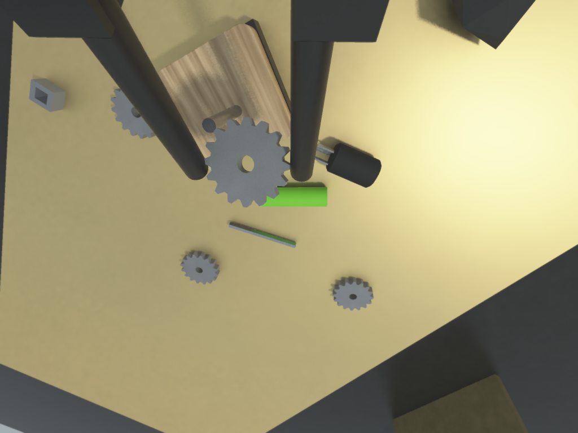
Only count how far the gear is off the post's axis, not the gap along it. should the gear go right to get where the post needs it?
no
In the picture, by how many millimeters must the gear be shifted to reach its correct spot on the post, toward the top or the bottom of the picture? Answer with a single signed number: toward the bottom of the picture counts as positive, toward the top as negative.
-17.2 mm
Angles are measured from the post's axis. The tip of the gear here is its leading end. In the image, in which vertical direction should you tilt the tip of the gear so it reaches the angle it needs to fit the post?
Up
